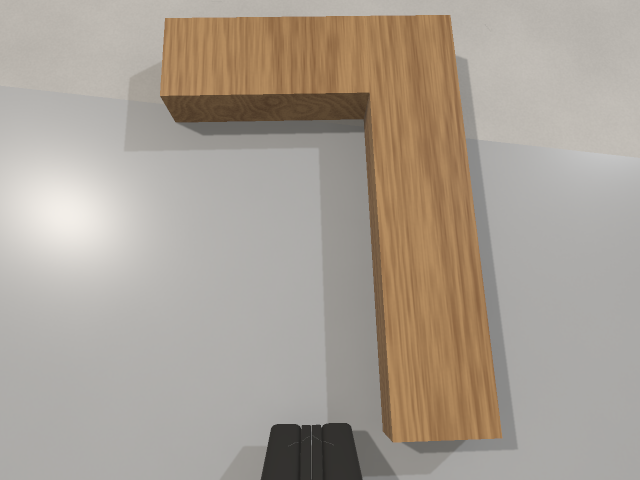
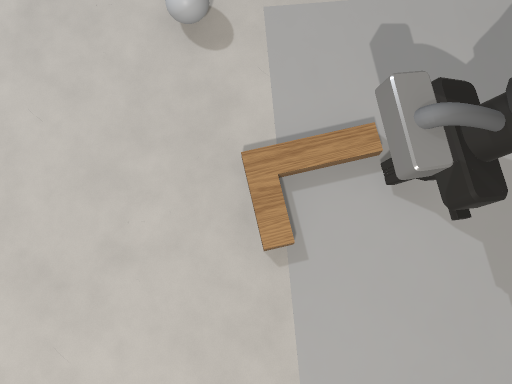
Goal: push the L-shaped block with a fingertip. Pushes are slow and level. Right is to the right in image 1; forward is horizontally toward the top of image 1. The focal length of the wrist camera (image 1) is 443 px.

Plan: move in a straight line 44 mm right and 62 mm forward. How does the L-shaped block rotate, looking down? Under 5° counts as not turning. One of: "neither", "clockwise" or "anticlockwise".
anticlockwise
